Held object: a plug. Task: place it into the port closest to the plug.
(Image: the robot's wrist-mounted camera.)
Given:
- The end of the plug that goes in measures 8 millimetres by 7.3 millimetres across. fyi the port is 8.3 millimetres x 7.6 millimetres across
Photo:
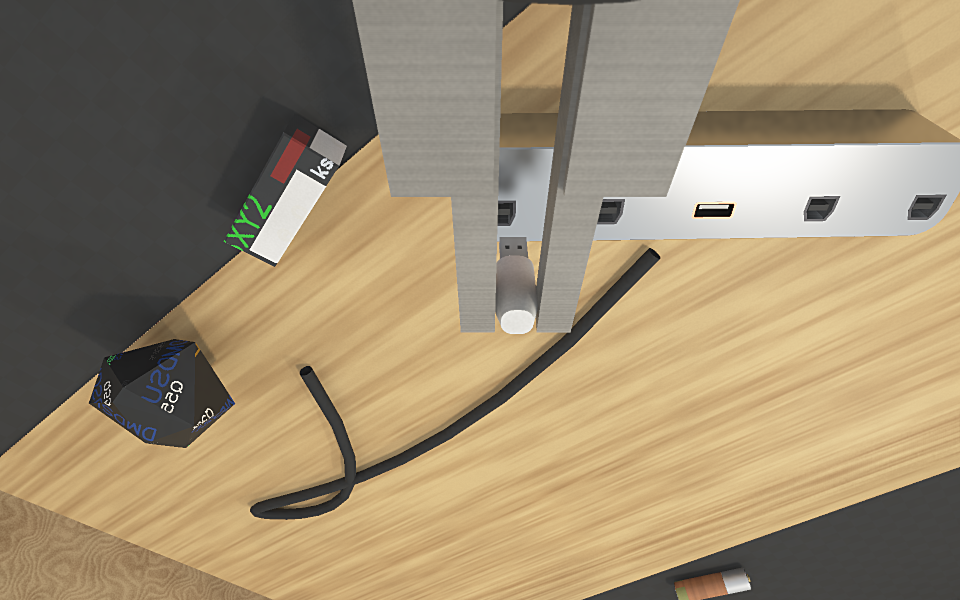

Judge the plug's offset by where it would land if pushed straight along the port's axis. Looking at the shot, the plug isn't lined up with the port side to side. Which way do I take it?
Left

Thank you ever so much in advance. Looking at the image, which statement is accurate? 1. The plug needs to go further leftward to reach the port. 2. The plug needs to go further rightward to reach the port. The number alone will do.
1

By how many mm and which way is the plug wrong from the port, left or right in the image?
3 mm right

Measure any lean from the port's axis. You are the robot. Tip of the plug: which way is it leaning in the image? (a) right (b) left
a

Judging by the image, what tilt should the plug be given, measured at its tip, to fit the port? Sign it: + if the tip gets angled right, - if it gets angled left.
-2°
